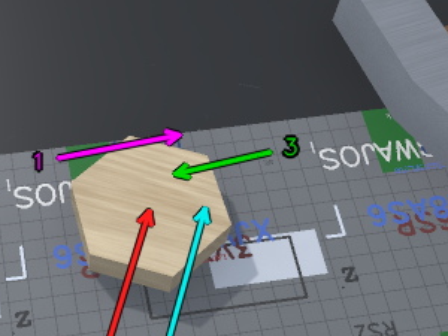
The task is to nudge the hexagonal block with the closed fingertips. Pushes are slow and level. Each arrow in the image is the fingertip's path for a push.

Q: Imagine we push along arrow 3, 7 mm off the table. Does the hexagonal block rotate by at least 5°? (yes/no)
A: yes

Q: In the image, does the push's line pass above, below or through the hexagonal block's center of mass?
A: Above it

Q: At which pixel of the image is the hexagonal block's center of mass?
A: (148, 212)

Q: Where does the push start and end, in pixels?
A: From (269, 152) to (175, 173)
